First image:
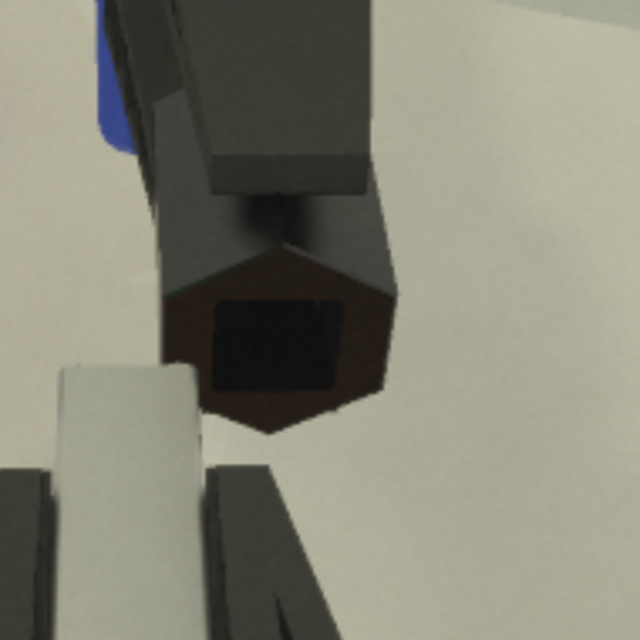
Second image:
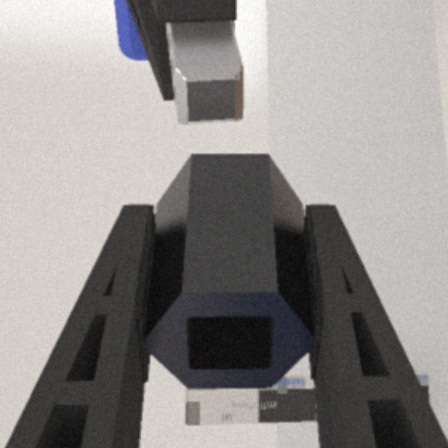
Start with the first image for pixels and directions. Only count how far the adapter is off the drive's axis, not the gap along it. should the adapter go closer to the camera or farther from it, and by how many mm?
closer to the camera, 3 mm
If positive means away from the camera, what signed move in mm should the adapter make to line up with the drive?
-3 mm
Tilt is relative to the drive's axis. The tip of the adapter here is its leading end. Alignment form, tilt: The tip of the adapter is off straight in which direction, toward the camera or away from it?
The tip is off straight by 7° away from the camera.
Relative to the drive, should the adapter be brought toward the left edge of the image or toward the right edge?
It should be brought toward the left edge.
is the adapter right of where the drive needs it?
yes
